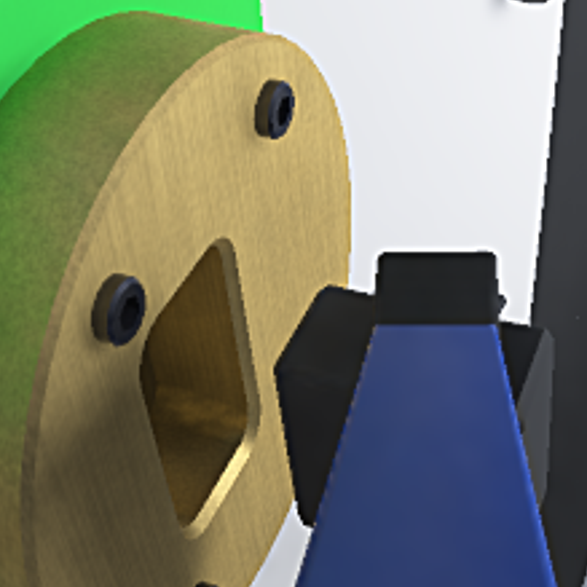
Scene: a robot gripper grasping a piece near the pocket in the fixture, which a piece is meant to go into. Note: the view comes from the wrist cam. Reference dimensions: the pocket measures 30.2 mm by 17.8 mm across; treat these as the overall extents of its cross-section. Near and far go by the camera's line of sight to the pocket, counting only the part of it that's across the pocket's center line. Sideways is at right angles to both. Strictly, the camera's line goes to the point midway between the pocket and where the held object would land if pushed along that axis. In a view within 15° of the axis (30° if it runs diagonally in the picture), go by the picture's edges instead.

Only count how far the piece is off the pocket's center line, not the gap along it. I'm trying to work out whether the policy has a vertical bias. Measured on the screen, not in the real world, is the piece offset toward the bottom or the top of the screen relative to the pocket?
Top

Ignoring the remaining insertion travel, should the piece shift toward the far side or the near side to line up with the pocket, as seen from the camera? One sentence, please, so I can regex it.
It should shift toward the near side.
